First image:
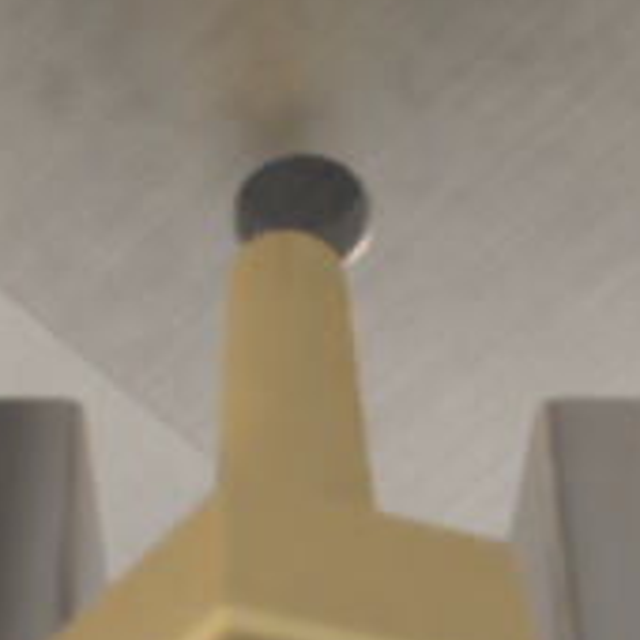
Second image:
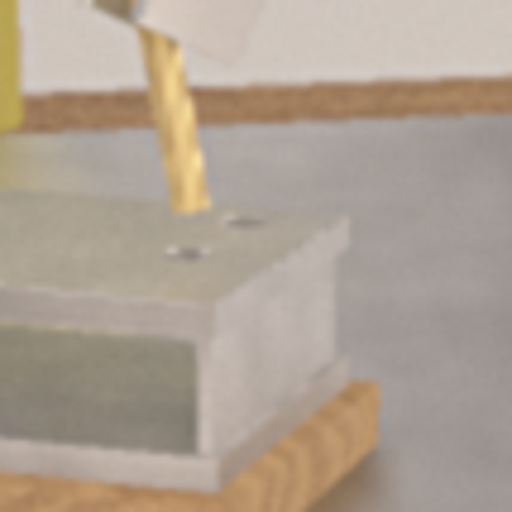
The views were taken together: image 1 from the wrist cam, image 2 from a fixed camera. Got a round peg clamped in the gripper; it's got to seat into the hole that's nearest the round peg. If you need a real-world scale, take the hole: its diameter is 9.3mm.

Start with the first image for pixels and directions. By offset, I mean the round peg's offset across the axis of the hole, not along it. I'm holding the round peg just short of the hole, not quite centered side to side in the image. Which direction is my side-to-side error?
Leftward.
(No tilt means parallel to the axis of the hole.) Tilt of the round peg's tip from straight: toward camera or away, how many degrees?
Away, 11°
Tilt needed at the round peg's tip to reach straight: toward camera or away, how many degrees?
Toward, 11°
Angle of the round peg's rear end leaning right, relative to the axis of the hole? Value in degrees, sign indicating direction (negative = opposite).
1
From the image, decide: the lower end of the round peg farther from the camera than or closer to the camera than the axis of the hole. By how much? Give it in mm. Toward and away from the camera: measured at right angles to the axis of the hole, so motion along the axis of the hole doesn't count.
closer, 0.1 mm
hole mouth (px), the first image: [303, 217]
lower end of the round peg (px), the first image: [285, 288]
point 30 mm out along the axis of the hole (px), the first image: [313, 471]
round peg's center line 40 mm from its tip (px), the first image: [297, 582]
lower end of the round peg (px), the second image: [191, 206]
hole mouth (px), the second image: [189, 254]
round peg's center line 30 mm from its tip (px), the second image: [162, 58]
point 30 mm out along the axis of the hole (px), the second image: [186, 104]
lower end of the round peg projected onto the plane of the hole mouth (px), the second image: [191, 256]
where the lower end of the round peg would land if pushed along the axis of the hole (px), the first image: [283, 216]
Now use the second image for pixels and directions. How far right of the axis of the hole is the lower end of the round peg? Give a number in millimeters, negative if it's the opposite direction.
0.5
